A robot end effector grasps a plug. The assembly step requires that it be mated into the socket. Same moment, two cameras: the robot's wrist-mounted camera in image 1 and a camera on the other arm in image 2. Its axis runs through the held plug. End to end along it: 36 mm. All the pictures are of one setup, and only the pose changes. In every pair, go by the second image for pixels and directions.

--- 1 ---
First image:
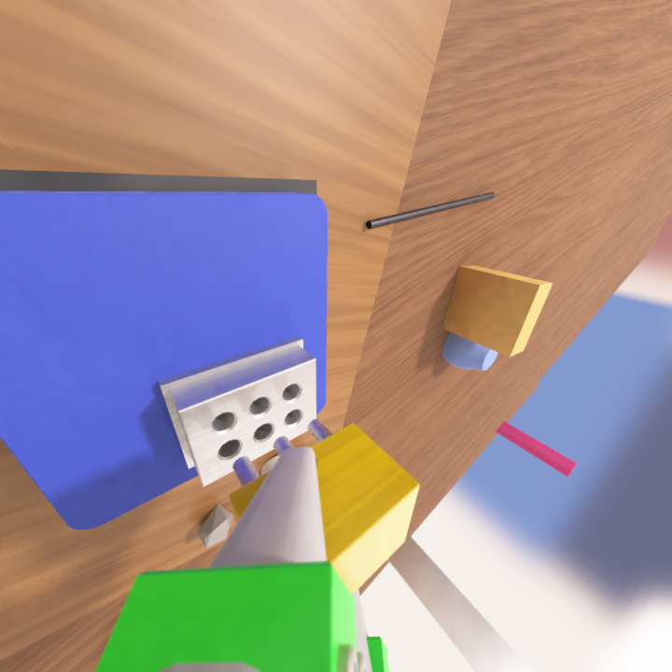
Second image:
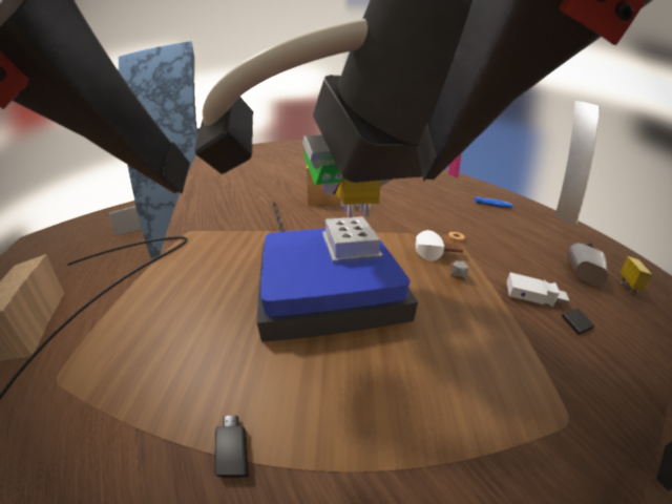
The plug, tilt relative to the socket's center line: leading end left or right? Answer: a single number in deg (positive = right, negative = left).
0
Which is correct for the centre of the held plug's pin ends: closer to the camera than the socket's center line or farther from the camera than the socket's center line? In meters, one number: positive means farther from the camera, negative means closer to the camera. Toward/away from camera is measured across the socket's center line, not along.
-0.0002
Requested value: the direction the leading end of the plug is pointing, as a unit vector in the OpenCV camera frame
[0.00, 0.87, 0.49]

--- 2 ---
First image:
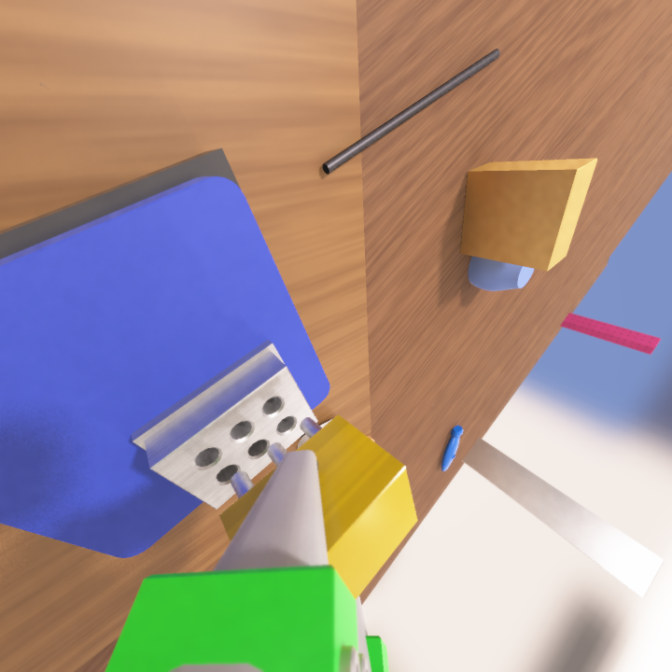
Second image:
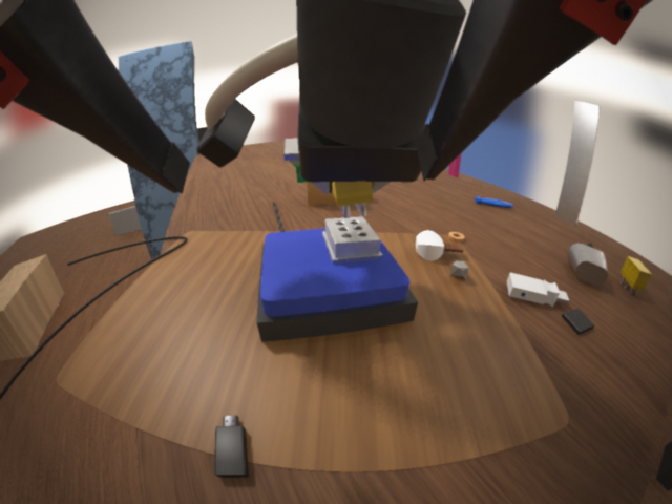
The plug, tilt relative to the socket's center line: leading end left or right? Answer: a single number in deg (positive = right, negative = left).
7
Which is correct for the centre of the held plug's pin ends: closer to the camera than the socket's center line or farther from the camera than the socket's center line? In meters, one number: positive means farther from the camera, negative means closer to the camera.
0.0047
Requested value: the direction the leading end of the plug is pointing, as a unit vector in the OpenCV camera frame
[0.12, 0.89, 0.45]

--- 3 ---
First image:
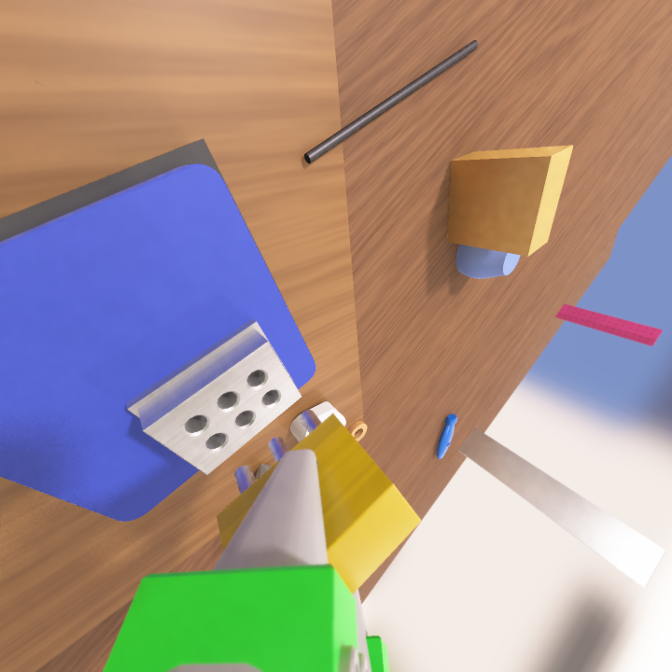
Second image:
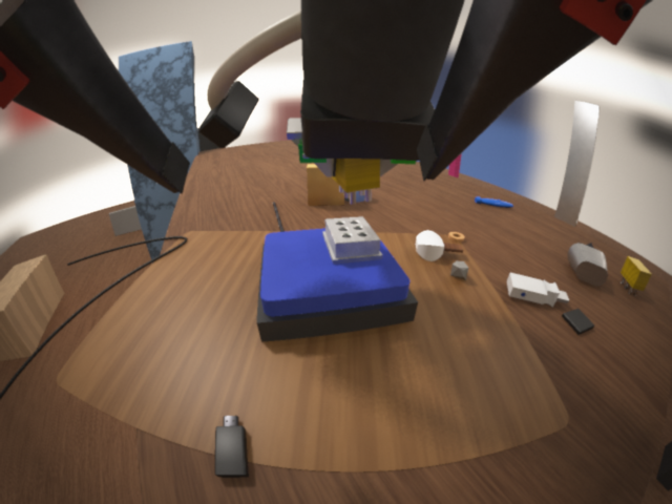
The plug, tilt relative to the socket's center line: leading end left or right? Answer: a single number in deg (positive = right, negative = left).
4
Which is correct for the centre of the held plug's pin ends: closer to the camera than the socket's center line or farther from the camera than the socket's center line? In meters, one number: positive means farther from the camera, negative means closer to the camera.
0.0060
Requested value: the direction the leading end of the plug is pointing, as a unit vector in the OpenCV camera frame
[0.07, 0.81, 0.58]

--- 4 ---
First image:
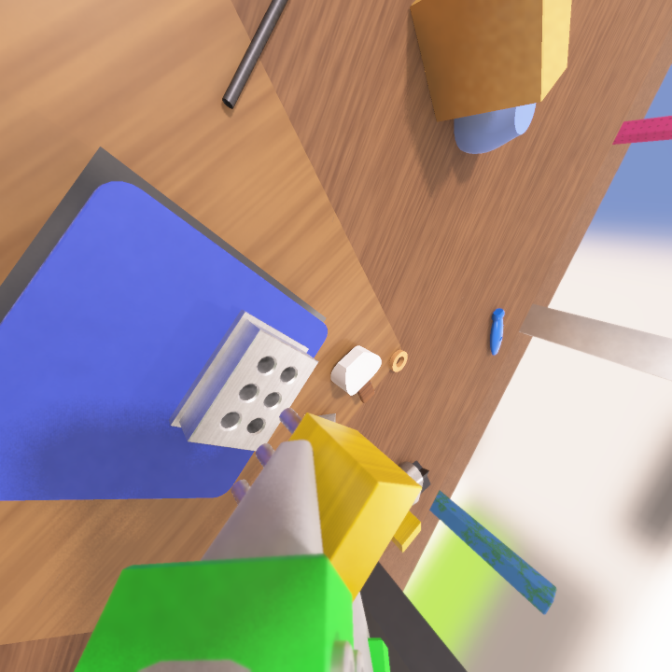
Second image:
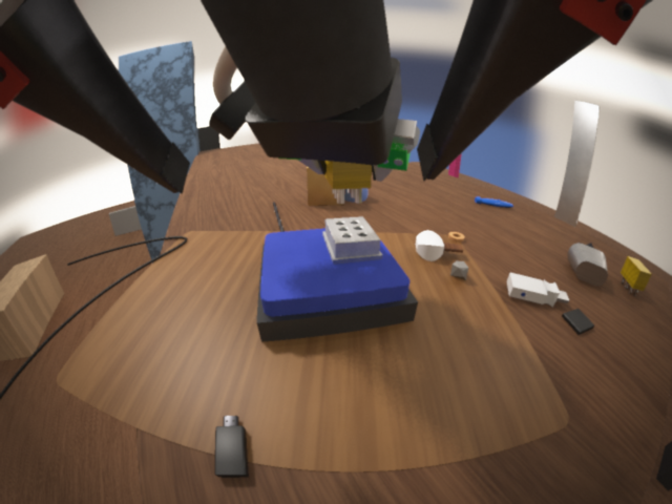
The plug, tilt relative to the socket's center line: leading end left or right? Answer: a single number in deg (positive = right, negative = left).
0
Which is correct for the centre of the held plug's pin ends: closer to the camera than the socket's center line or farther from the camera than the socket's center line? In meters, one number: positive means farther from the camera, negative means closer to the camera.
-0.0064
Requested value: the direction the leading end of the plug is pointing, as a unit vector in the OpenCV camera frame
[0.00, 0.87, 0.49]
